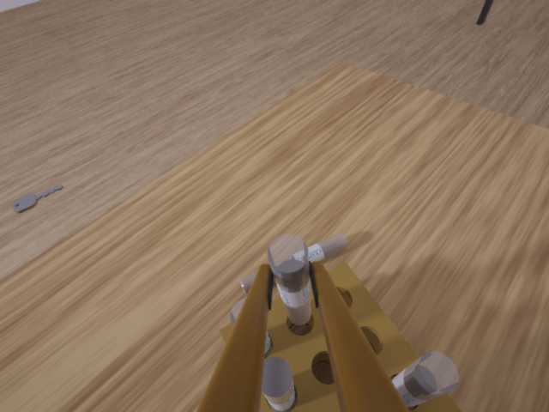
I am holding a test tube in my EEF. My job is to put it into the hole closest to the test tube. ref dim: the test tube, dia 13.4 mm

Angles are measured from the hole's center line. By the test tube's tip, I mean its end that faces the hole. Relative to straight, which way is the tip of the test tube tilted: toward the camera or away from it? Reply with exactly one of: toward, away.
away
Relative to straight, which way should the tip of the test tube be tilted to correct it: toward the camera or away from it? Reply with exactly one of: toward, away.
toward
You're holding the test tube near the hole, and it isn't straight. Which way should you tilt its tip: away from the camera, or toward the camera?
toward
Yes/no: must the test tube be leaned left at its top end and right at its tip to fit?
no
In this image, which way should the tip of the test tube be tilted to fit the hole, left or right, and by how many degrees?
Left, 2 degrees
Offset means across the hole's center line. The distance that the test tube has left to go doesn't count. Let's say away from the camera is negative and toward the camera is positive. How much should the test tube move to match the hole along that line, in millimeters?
+3 mm
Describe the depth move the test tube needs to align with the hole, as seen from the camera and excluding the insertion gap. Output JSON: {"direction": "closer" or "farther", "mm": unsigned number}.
{"direction": "closer", "mm": 3}
